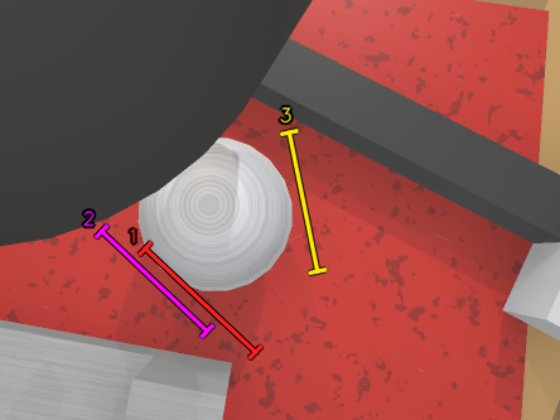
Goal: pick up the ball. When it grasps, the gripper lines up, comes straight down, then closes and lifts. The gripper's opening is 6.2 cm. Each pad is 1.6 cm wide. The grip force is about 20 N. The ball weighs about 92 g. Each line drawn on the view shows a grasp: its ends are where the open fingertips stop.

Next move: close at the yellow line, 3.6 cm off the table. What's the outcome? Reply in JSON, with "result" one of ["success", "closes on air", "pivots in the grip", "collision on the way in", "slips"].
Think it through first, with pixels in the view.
Open fingertips: [289, 132] and [317, 271]
Way in: clear.
The fingers overlap it by 1.0 cm from their tips.
They meet a corner or a slope.
That's too steep for friction to hold.
Answer: {"result": "slips"}
